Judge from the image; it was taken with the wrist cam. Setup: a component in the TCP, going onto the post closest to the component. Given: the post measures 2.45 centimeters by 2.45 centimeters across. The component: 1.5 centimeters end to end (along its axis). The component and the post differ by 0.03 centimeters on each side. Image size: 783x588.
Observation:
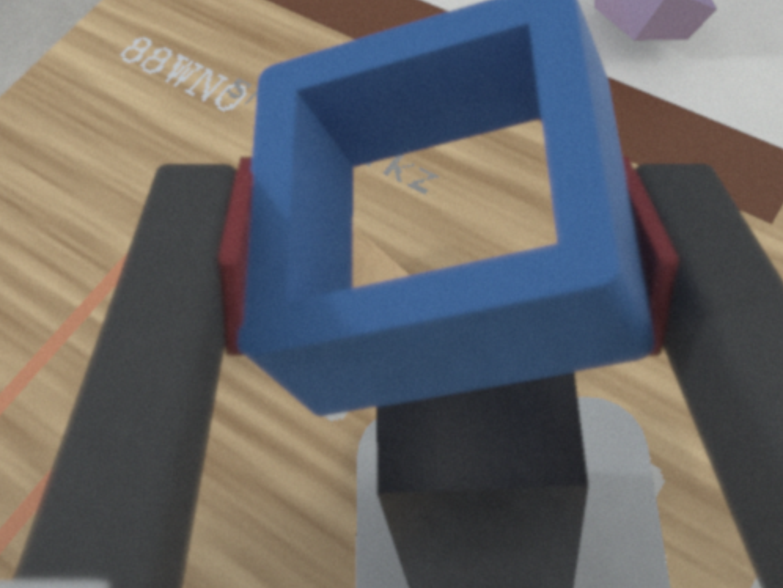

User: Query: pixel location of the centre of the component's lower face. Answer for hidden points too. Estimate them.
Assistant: [463, 236]
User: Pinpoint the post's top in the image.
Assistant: [475, 390]
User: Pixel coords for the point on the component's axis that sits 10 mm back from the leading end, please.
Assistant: [429, 185]
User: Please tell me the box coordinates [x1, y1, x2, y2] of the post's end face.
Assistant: [375, 296, 589, 493]
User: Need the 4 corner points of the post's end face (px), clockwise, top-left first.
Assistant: [375, 307], [565, 296], [589, 485], [376, 493]
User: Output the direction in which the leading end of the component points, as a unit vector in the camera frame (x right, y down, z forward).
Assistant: [0.40, 0.54, 0.74]
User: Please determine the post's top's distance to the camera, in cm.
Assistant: 13.3 cm
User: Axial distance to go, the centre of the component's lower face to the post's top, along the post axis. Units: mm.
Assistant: 28.1 mm
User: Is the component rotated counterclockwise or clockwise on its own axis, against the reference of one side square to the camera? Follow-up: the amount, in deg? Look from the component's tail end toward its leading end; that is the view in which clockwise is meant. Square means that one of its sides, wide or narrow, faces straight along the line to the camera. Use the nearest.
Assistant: clockwise, 25°
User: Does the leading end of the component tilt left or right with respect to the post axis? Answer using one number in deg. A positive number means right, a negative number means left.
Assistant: 16
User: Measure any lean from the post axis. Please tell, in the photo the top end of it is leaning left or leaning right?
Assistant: left
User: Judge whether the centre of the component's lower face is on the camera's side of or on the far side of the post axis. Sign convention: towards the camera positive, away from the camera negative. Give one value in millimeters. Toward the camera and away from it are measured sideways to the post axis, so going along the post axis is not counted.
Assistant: -4.8
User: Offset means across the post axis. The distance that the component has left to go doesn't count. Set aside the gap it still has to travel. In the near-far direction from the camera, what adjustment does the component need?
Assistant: Move it nearer the camera.
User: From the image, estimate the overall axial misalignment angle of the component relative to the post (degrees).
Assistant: 16°
